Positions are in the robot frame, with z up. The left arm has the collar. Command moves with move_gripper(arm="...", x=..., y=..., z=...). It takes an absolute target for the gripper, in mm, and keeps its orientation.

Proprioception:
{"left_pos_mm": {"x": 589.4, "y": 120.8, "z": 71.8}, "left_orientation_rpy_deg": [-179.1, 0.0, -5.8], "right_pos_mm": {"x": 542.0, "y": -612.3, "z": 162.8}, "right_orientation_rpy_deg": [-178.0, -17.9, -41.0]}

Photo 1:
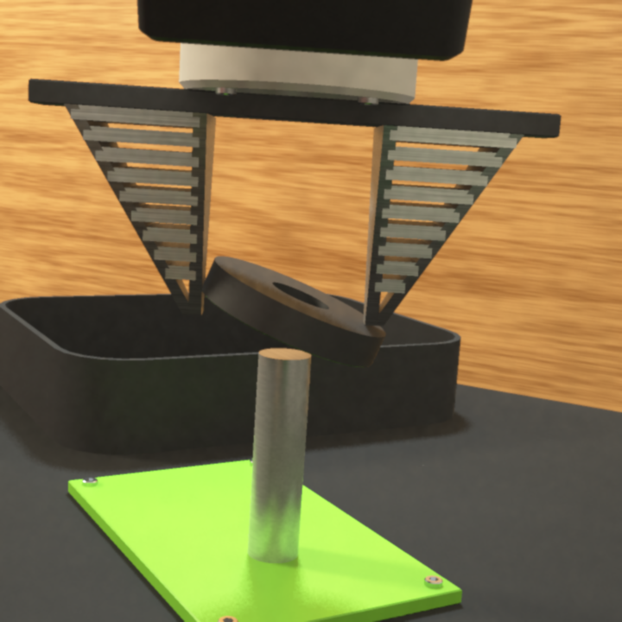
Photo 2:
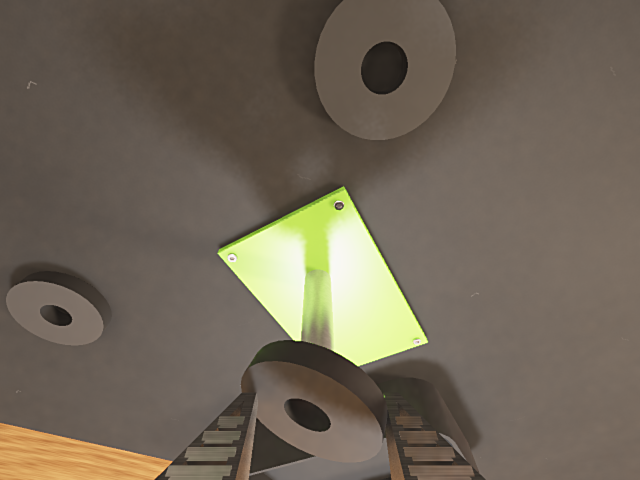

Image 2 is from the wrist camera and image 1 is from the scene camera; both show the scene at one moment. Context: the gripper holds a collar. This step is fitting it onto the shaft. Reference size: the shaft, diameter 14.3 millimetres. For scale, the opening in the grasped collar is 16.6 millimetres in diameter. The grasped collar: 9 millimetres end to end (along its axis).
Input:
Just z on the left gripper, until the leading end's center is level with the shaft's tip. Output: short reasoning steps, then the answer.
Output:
Now at {"x": 589.4, "y": 120.8, "z": 71.8}
Move by {"x": 0.0, "y": 0.0, "z": -8.7}
x: 589.4 + 0.0 = 589.4
y: 120.8 + 0.0 = 120.8
z: 71.8 - 8.7 = 63.1
=> move_gripper(arm="left", x=589.4, y=120.8, z=63.1)
